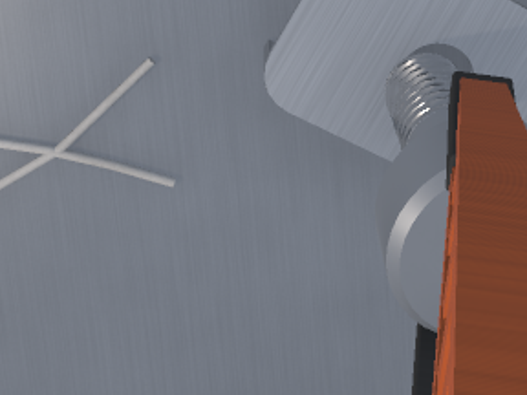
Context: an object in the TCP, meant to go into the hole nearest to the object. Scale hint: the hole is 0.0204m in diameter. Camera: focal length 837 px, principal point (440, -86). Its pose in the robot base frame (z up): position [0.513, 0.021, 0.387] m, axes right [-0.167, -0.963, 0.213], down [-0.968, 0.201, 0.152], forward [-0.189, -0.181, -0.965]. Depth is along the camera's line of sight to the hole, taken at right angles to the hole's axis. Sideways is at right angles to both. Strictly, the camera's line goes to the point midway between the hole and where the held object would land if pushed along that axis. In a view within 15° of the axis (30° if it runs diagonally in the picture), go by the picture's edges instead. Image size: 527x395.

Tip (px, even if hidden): (422, 87)
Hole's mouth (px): (435, 82)
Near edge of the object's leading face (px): (406, 58)
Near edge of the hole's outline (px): (416, 49)
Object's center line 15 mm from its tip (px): (435, 116)
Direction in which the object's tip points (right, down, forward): [-0.22, -0.26, 0.94]
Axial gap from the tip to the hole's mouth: 3.4 mm
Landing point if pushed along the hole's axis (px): (420, 82)

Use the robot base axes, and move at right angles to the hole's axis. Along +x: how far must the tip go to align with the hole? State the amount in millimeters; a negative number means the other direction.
-0.9

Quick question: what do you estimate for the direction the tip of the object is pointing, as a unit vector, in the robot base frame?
[0.11, -0.01, -0.99]

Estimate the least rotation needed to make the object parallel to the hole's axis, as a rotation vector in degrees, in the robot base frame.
[1, 6, 0]

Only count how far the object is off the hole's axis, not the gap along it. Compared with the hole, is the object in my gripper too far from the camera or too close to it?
It's too close to the camera.

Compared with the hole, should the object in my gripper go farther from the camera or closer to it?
It should go farther from the camera.

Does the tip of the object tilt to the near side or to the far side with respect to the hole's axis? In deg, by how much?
6° to the near side

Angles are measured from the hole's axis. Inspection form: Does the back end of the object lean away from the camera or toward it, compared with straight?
The back end leans 6° away from the camera.

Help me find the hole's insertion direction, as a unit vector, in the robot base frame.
[0.00, 0.00, -1.00]
